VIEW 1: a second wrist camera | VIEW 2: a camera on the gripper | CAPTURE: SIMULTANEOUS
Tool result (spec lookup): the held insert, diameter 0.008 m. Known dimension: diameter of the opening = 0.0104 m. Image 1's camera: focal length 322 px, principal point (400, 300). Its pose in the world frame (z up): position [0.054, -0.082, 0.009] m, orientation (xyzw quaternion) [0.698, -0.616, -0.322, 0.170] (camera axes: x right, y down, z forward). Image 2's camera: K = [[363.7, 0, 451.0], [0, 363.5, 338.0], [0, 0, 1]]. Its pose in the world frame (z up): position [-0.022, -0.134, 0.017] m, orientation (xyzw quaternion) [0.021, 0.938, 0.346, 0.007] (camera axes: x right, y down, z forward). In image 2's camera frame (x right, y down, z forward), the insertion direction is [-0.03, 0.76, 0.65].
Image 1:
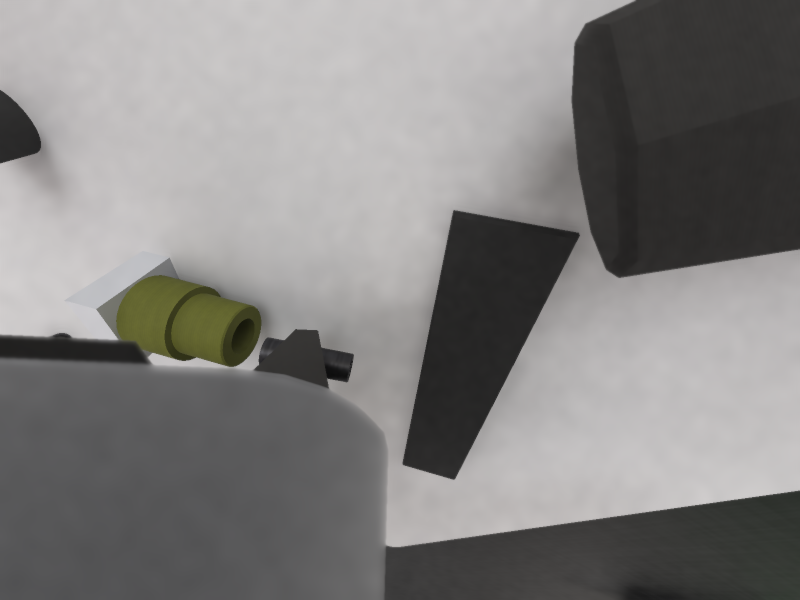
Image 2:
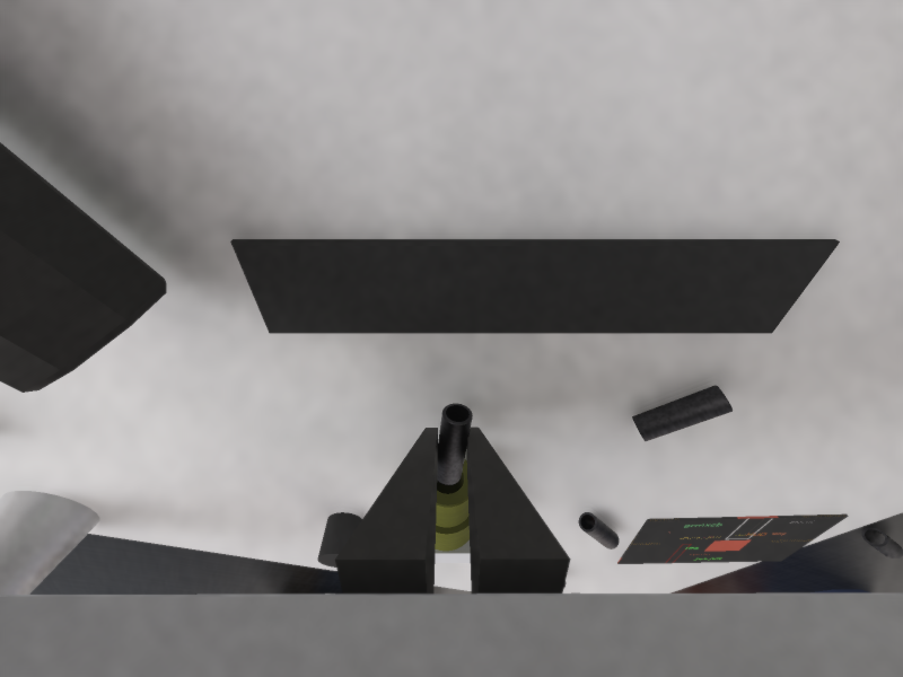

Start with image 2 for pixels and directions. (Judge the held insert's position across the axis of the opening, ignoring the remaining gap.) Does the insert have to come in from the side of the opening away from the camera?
No
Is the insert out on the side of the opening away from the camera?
No
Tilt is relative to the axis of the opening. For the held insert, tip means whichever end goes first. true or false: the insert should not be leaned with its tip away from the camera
false
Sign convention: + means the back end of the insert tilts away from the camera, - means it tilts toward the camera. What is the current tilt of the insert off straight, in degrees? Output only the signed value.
+8
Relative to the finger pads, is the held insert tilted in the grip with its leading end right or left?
left
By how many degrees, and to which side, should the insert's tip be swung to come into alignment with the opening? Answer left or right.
4 degrees, right
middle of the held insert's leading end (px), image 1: (265, 351)
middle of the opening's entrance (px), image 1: (243, 336)
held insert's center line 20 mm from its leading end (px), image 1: (336, 365)
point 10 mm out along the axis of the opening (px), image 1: (276, 345)
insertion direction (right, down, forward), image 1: [-0.97, -0.24, 0.11]
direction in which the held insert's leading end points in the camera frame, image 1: [-0.98, -0.20, -0.05]
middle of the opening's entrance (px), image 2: (447, 477)
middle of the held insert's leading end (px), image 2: (447, 473)
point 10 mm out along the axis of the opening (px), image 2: (448, 460)
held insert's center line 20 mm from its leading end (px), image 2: (455, 424)
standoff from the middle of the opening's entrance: 8 mm
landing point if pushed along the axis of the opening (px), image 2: (447, 487)
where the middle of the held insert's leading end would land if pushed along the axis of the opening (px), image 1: (237, 343)
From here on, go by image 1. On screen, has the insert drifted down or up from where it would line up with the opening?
Down
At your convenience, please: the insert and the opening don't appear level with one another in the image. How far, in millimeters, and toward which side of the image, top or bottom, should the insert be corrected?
Toward the top, 2 mm
